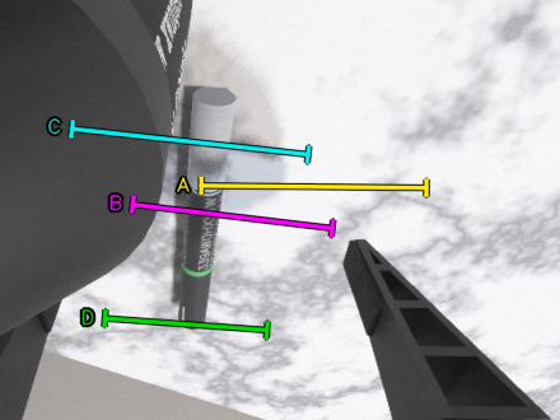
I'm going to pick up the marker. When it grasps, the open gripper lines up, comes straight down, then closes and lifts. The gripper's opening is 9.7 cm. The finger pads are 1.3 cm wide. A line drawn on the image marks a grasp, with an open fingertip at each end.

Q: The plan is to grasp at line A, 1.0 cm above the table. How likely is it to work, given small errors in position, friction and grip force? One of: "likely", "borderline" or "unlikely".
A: unlikely
